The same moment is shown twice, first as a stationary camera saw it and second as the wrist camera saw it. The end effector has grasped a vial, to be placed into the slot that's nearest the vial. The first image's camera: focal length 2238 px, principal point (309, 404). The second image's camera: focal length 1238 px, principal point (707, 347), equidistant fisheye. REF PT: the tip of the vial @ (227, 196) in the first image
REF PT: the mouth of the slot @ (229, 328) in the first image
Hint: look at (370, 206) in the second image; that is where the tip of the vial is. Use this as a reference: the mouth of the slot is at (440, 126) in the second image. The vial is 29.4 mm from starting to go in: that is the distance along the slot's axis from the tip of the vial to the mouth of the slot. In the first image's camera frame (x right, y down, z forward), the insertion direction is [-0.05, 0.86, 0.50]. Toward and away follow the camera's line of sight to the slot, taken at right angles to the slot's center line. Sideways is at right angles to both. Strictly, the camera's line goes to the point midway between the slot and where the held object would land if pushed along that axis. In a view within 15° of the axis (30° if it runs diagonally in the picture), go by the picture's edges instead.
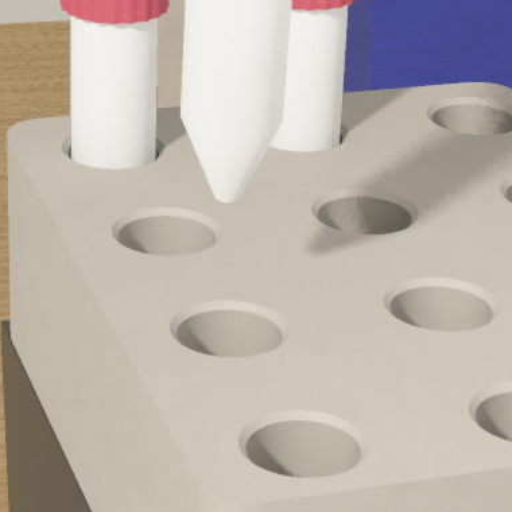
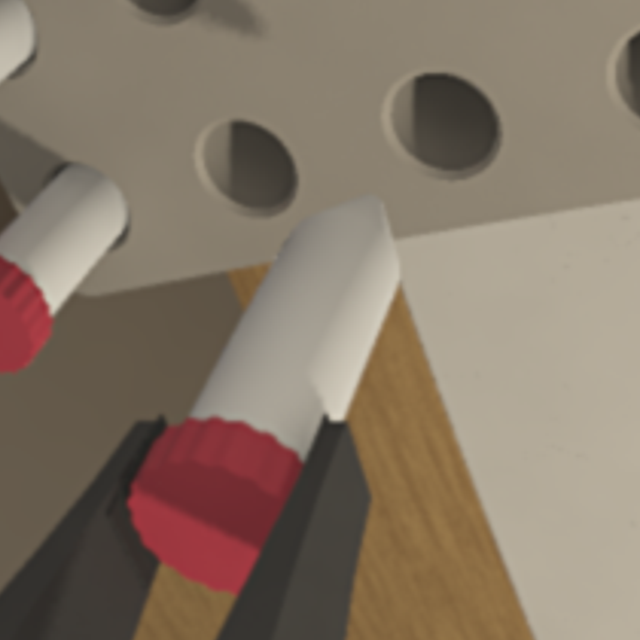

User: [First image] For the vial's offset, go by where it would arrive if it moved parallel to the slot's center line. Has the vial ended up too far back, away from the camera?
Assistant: Yes

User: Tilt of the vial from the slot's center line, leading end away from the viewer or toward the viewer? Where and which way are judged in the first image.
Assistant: away

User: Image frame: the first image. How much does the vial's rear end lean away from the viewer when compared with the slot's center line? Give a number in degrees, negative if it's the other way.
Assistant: -5
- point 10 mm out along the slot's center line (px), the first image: (231, 287)
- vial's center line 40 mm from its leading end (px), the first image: (237, 25)
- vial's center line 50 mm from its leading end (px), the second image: (288, 373)
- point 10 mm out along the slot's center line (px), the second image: (425, 150)
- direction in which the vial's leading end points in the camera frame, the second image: [0.05, -0.61, 0.79]
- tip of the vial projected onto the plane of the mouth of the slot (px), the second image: (419, 130)
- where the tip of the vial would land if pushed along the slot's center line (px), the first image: (222, 317)
